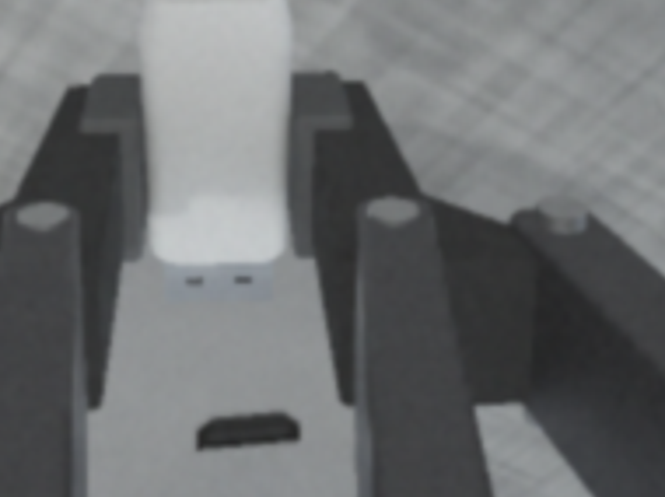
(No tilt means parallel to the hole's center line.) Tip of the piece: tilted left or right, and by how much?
Left by 7°
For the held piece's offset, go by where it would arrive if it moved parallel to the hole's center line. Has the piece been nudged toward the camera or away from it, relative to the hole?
Away from it
